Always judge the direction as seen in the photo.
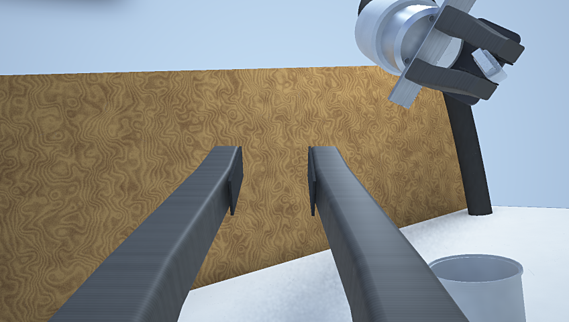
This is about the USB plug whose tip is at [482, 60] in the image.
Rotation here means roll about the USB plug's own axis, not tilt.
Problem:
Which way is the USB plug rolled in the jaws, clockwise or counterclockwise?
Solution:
Clockwise
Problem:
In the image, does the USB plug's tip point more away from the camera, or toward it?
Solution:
Toward
